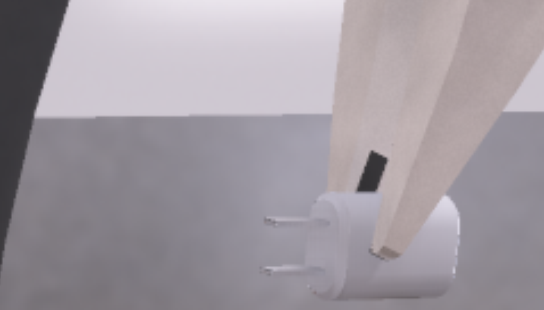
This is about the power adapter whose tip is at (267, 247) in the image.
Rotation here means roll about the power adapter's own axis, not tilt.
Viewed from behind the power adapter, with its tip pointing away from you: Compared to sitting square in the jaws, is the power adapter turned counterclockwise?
yes
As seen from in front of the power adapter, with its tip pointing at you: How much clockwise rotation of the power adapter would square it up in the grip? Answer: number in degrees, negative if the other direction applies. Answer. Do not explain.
-13
